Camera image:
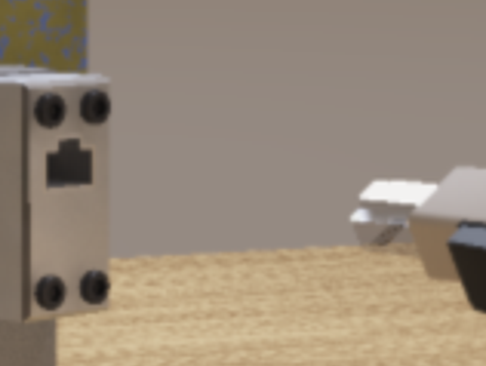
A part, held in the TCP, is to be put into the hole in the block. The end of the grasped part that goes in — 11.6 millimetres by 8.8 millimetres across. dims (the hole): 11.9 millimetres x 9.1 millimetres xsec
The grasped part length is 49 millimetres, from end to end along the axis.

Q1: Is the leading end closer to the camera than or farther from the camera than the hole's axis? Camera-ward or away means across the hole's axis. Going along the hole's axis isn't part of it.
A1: Farther
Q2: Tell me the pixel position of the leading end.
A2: [375, 215]
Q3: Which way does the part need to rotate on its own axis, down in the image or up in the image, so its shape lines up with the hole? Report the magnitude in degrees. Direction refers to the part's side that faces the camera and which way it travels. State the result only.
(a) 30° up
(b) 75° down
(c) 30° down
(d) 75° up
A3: a
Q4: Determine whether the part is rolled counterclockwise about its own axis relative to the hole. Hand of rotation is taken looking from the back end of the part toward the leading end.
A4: Yes
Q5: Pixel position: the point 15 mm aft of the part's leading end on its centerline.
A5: [443, 223]
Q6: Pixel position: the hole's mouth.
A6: [69, 168]
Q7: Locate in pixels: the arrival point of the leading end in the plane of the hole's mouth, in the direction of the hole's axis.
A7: [75, 183]
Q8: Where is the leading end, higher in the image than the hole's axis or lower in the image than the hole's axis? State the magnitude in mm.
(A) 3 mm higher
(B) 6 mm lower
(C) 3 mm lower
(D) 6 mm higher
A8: C
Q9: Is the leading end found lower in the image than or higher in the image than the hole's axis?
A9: Lower
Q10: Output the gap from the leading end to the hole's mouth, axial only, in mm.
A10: 78 mm
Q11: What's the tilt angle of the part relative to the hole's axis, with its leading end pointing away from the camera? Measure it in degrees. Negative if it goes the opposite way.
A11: -2
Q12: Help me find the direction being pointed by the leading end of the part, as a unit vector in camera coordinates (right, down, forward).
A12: [-0.64, -0.16, 0.75]
